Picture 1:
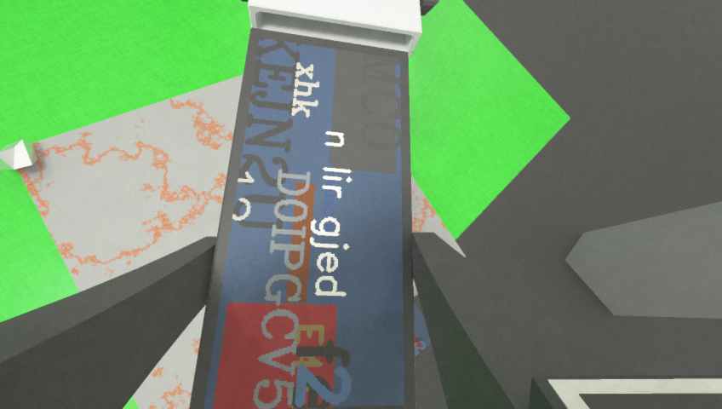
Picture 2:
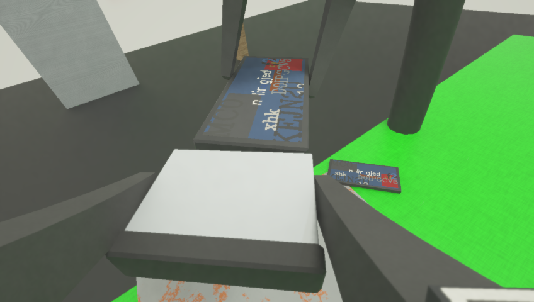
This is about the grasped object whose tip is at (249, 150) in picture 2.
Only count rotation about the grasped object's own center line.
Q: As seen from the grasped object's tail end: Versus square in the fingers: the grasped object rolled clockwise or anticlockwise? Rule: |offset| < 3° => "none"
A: Clockwise

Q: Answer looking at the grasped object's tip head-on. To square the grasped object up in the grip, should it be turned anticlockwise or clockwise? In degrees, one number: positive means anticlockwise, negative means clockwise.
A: -12

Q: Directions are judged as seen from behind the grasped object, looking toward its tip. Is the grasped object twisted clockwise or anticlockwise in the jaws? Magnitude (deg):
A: 12° clockwise

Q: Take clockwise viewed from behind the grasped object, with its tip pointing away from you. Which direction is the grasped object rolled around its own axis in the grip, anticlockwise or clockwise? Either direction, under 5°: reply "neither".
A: Clockwise
